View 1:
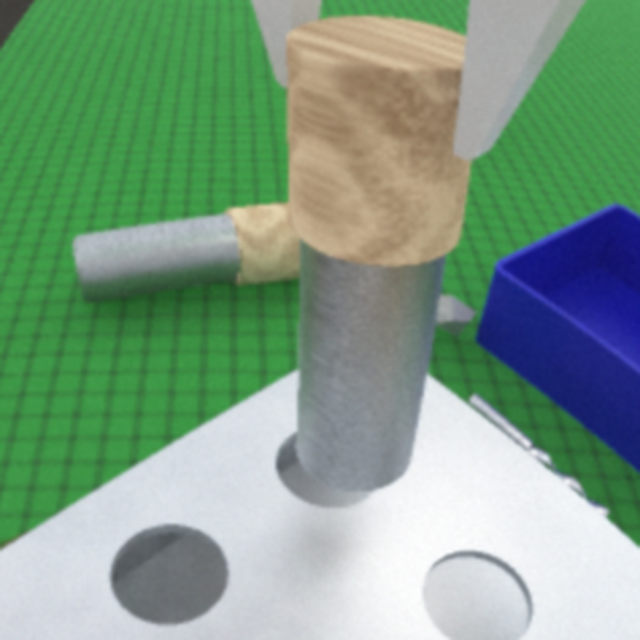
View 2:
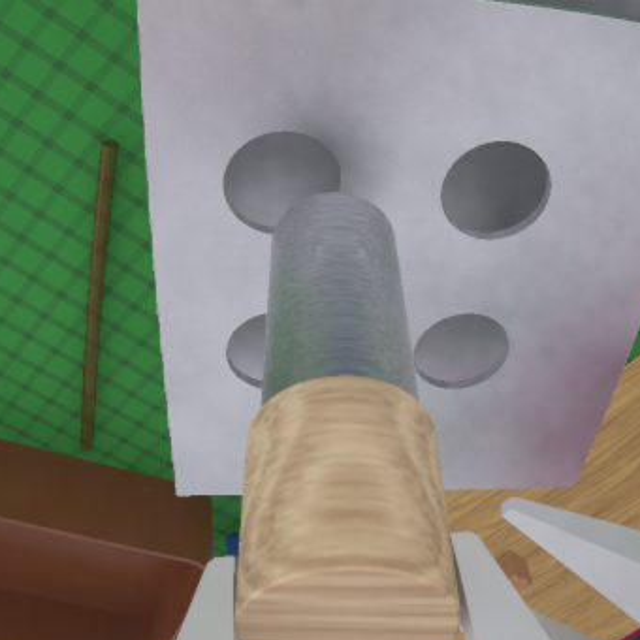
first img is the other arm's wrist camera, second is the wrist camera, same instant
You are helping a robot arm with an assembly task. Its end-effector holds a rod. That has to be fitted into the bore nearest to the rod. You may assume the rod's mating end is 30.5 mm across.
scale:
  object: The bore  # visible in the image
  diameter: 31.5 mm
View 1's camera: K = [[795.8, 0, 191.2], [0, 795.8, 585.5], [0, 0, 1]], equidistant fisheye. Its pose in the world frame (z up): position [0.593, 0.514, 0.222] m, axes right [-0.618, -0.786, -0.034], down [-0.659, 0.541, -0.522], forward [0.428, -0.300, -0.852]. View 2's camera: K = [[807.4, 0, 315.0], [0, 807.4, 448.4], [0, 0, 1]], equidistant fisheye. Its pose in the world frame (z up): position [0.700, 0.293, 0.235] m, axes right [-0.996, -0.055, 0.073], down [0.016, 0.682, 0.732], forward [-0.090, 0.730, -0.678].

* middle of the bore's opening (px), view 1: [329, 465]
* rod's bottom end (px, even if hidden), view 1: [353, 453]
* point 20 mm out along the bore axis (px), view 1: [336, 417]
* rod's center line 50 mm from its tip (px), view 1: [369, 296]
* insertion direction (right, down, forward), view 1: [0.03, 0.52, 0.85]
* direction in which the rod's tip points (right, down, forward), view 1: [0.08, 0.56, 0.82]
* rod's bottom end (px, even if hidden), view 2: [333, 241]
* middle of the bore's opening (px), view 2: [282, 184]
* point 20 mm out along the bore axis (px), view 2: [286, 223]
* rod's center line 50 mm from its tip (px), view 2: [338, 375]
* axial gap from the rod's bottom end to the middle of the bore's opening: 19.8 mm
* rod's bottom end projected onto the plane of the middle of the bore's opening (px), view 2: [326, 202]
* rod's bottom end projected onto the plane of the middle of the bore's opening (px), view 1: [344, 499]
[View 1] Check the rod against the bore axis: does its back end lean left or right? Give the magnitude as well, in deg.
left, 3°
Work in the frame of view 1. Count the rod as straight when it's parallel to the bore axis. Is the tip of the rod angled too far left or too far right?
Too far right
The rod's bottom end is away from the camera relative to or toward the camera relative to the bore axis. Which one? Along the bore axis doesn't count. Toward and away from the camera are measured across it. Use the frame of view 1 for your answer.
toward
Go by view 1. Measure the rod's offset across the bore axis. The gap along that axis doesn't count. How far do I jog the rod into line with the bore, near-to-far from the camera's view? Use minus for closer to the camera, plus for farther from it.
+11.5 mm
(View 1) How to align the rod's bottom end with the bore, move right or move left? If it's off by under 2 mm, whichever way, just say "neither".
left
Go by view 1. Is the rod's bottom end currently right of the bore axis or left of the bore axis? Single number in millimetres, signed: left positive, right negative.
-6.2
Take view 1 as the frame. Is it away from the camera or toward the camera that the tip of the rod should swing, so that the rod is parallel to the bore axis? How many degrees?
away, 2°
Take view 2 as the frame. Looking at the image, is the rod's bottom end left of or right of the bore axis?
right
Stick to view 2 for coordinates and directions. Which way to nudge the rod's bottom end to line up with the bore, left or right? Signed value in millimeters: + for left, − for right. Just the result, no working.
10.9
